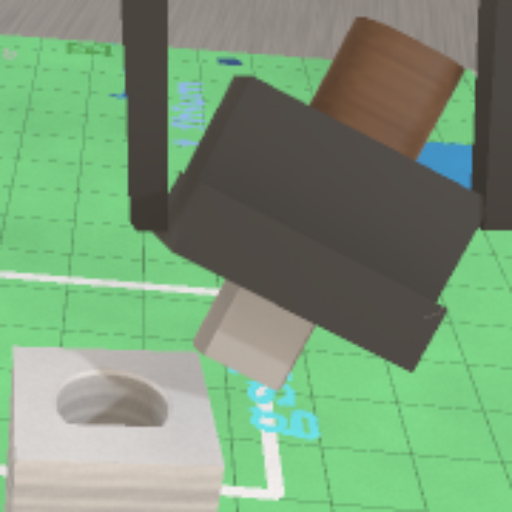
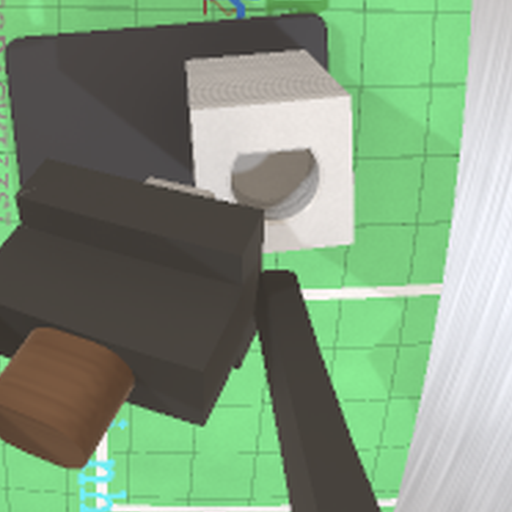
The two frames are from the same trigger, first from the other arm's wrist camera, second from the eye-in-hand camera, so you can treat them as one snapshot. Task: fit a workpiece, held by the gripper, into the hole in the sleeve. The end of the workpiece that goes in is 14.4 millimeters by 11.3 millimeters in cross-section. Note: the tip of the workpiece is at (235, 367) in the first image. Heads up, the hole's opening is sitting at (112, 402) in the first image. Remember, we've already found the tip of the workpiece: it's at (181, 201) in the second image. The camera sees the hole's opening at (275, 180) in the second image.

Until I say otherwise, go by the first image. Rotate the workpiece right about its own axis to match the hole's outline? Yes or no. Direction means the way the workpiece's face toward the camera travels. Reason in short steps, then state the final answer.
Across its leading end, its midline runs from (193, 346) to (276, 388)
Matched to the hole, that would run from (194, 347) to (275, 386)
So it's rolled about 6° left
So: Yes
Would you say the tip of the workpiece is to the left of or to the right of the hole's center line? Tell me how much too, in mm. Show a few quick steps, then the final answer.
Leading end at (235, 367), hole at (112, 402)
Gap along the axis ≈ 6.8 mm
Pushed straight in, it lands at (229, 406)
Its miss has a component of 116.1 px right
Scale that way ≈ 6.89 px/mm
Offset = 116.1 / 6.89 = 16.9 mm
So: 16.9 mm right
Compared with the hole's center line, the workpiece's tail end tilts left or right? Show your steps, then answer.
Leading end at (235, 367)
50 mm back along its center line: (406, 51)
If it were straight, that would be at (287, 32)
The difference has a component of 135.3 px right
At about 7.75 px/mm, that's 135.3 / 7.75 = 17.5 mm
Its tail end leans asin(17.5 / 50) = 20° that way, so its leading end points left
So: Right
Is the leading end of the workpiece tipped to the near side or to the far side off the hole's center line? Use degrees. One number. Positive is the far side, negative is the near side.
-25
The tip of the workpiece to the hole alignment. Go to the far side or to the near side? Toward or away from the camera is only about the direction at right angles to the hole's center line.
Near side
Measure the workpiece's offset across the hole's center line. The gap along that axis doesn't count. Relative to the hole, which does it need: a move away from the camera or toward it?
toward
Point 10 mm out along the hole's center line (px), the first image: (118, 344)
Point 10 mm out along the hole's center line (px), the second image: (283, 199)
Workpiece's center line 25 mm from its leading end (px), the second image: (117, 304)
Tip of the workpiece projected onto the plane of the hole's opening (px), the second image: (181, 188)
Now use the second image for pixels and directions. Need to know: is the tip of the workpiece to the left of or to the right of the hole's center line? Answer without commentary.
Left
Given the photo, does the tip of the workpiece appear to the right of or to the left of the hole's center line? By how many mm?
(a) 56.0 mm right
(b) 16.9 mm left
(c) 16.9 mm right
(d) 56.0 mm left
b
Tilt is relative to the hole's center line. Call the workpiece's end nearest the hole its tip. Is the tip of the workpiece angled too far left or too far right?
Too far right
